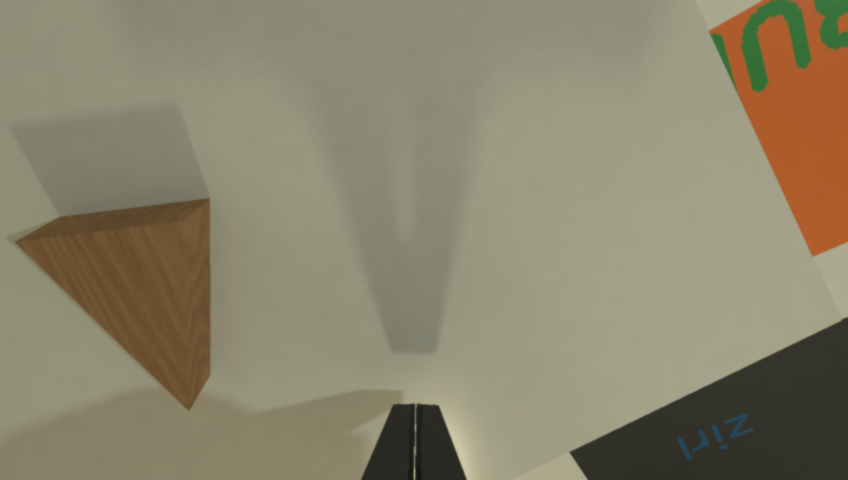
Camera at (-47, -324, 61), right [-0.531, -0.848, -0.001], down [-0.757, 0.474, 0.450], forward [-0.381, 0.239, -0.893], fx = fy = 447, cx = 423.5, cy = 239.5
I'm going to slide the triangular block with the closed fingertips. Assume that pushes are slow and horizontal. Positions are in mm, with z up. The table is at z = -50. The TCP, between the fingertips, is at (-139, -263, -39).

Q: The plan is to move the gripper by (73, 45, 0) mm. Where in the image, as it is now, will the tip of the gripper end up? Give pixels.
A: (136, 310)

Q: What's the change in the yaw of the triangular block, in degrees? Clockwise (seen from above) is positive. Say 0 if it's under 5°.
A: 35

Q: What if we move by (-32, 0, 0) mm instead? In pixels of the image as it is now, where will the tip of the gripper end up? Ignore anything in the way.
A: (466, 467)
